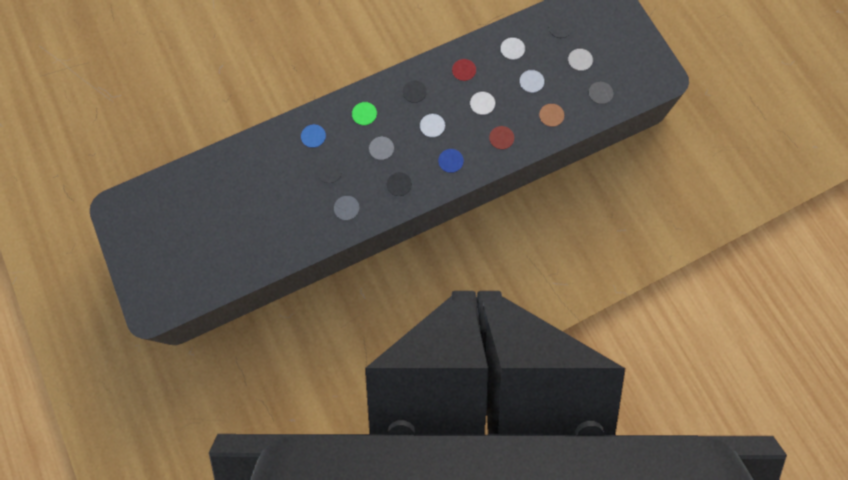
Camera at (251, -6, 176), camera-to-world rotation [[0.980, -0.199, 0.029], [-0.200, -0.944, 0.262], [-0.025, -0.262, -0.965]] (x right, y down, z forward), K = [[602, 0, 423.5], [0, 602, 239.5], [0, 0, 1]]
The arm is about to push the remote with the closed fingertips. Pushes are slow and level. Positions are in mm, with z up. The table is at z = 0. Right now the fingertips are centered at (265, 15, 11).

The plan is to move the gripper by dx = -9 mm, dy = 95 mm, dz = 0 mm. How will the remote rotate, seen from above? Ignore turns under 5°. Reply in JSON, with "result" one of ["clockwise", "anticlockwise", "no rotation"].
{"result": "anticlockwise"}

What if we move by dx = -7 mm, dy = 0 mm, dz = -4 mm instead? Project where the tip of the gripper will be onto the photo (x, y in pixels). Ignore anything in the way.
(450, 320)
